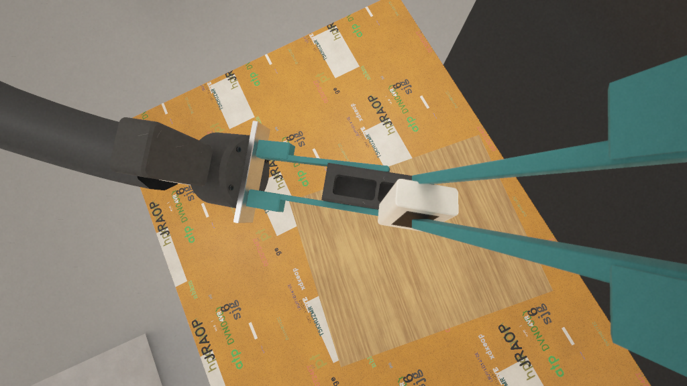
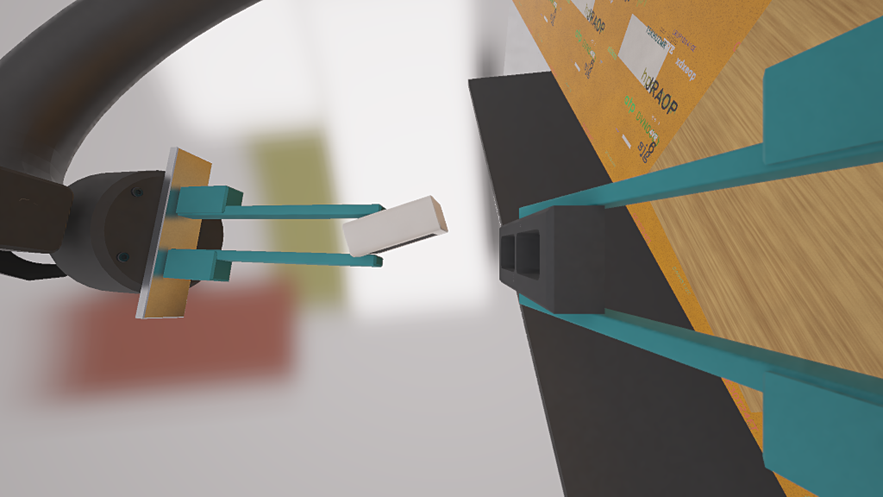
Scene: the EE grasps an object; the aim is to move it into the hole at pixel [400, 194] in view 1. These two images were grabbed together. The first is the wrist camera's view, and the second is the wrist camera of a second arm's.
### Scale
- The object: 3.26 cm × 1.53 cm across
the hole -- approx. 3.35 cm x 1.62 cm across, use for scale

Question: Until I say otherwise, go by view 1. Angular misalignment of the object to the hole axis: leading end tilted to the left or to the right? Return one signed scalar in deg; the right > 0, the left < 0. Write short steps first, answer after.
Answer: Leading end at x=402, y=217
30 mm back along its center line: x=419, y=203
If it were straight, that would be at x=412, y=218
The difference has a component of 8.6 px to the right
At about 1.87 px/mm, that's 8.6 / 1.87 = 4.6 mm
Its back end leans asin(4.6 / 30) = 9° that way, so its leading end points to the left
=> -9

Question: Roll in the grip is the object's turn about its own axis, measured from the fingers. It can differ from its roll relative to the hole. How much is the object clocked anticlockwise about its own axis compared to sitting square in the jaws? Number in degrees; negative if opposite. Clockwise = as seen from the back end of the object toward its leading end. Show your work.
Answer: Across its leading end, its midline runs from x=379, y=213 to x=426, y=221
Square in the fingers, that would run from x=379, y=217 to x=425, y=217
So it's rolled about 10° clockwise
=> -10

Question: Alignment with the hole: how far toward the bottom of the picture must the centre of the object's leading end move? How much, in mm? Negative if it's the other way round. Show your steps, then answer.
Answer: Leading end at x=402, y=217, hole at x=400, y=194
Gap along the axis ≈ 30.6 mm
Pushed straight in, it lands at x=396, y=216
Its miss has a component of 21.8 px toward the bottom of the picture
Scale that way ≈ 1.29 px/mm
Offset = 21.8 / 1.29 = 16.9 mm
=> -16.9

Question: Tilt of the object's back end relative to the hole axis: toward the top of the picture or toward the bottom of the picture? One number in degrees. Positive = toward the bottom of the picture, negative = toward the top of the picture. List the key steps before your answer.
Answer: Leading end at x=402, y=217
30 mm back along its center line: x=419, y=203
If it were straight, that would be at x=412, y=218
The difference has a component of 15.0 px toward the top of the picture
At about 1.85 px/mm, that's 15.0 / 1.85 = 8.1 mm
Its back end leans asin(8.1 / 30) = 16° that way, so its leading end points toward the bottom of the picture
=> -16
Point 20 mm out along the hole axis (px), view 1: x=404, y=192
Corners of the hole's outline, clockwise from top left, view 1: x=380, y=181, x=423, y=187, x=420, y=208, x=377, y=201
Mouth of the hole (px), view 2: x=507, y=252
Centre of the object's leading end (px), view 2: x=441, y=215
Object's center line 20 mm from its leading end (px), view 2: x=400, y=228
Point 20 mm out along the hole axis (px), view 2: x=463, y=252
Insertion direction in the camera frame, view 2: [1.00, 0.00, -0.01]
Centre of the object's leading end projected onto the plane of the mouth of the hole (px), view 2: x=507, y=215
